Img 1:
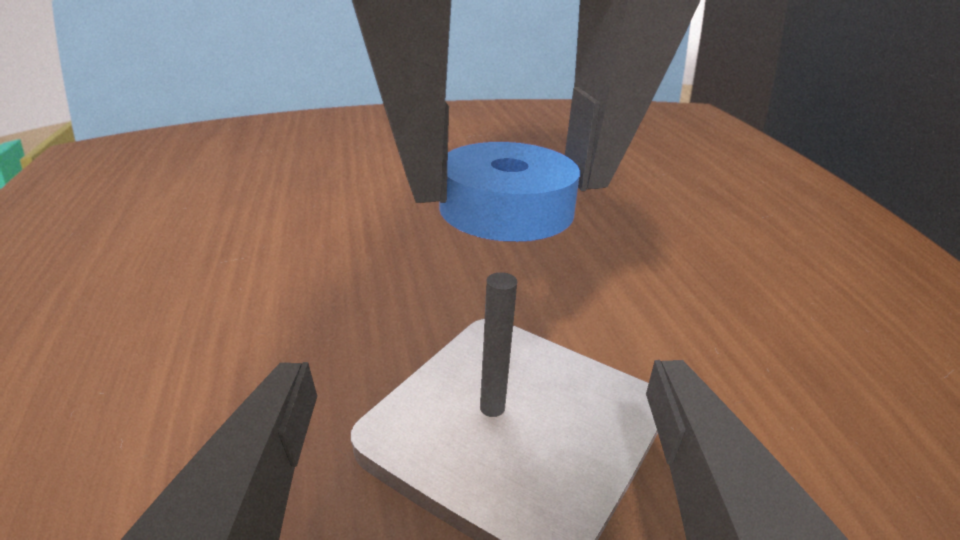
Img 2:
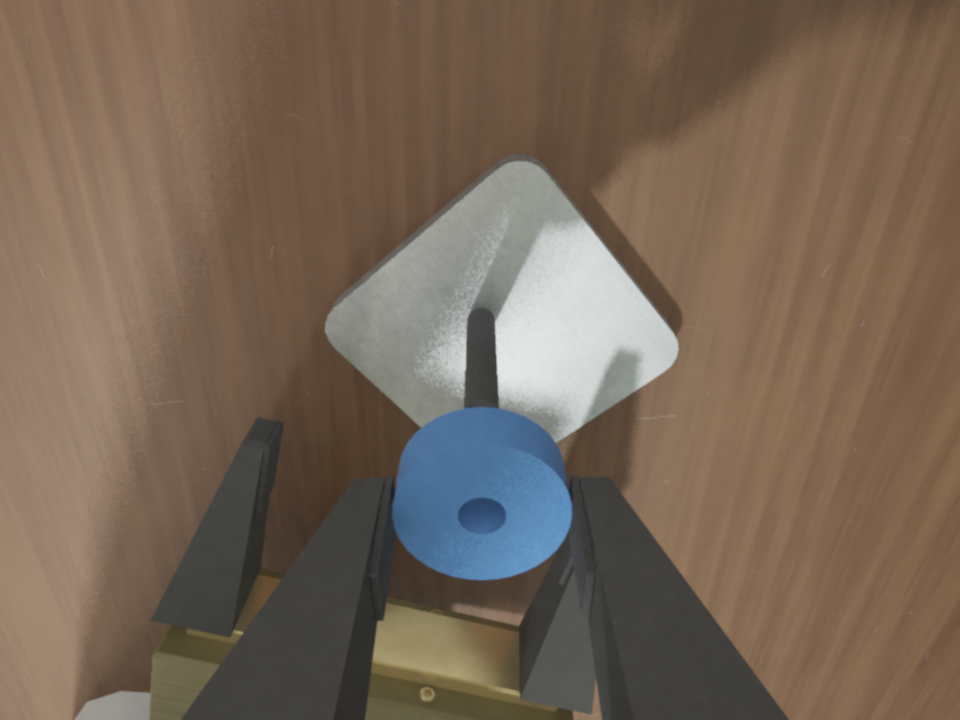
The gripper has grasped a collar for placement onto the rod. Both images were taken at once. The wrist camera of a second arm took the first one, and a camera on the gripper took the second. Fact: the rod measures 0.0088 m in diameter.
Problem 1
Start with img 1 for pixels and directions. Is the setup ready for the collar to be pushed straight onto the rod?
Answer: Yes. It's lined up and straight, so slide it straight on.
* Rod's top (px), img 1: (501, 280)
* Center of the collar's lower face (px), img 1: (506, 209)
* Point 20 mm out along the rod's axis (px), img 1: (506, 217)
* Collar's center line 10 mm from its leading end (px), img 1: (509, 173)
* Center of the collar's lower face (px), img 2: (481, 475)
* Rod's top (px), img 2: (481, 415)
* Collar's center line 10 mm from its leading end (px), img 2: (481, 507)
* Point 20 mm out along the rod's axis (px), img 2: (482, 467)
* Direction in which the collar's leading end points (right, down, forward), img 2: [0.00, -0.49, 0.87]
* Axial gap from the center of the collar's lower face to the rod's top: 23 mm
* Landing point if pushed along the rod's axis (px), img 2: (481, 415)
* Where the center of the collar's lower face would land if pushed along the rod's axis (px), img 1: (501, 280)
